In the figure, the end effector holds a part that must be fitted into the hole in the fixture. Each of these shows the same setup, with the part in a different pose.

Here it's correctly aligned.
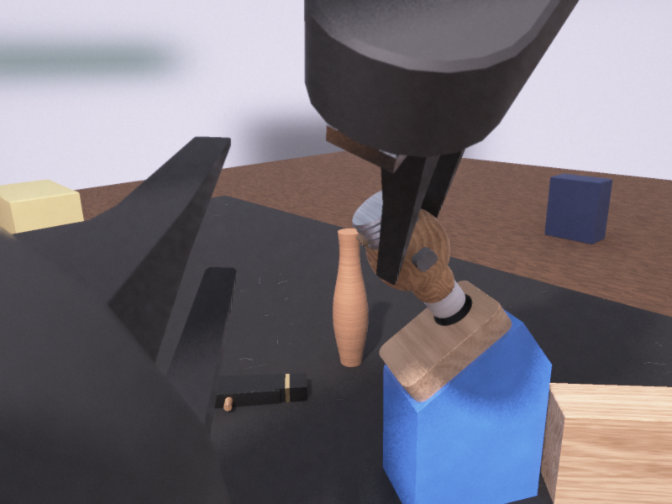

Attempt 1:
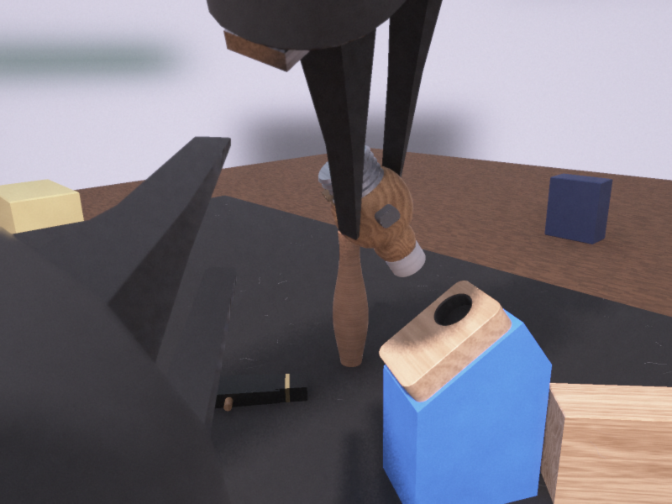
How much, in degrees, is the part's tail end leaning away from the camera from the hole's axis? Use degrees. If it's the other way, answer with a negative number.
-3.9
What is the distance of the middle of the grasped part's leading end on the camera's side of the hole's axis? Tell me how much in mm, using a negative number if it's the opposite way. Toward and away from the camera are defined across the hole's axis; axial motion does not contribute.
-15.7
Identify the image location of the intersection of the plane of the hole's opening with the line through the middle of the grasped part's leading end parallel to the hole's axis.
(436, 299)
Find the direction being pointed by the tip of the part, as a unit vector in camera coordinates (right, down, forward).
[0.53, 0.72, 0.45]

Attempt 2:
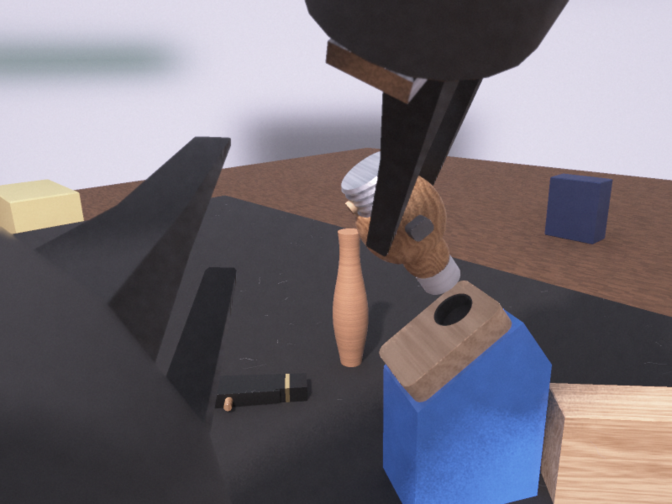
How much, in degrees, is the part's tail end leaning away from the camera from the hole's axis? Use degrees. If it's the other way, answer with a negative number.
-1.8
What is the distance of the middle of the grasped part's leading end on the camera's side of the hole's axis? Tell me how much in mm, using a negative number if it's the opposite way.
11.2
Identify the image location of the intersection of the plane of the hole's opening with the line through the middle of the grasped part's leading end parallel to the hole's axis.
(468, 315)
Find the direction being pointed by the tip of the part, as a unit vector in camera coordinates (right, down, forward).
[0.56, 0.72, 0.42]

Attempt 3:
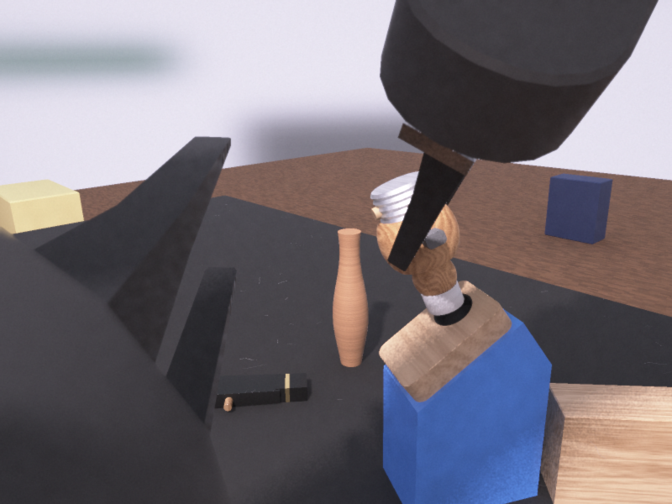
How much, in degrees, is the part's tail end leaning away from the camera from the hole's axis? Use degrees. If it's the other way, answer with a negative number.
9.5
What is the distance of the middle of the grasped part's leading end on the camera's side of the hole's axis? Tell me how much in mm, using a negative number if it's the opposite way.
2.3
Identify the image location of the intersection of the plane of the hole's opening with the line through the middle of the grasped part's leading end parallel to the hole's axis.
(452, 313)
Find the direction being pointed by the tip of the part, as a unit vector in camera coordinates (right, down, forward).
[0.40, 0.88, 0.25]

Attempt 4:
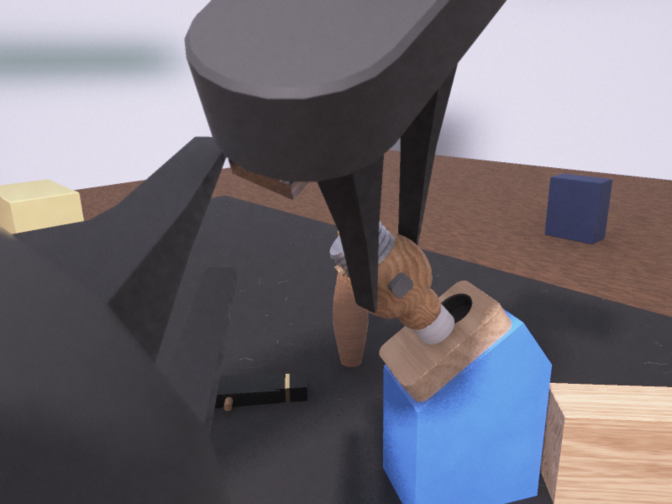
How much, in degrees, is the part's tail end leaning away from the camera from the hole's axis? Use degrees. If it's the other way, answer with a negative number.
5.7
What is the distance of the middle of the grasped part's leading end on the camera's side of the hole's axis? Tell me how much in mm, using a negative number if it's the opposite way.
9.2
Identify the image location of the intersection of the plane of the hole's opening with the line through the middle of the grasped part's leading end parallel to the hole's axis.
(440, 332)
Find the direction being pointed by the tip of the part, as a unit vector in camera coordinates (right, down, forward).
[0.66, 0.70, 0.28]
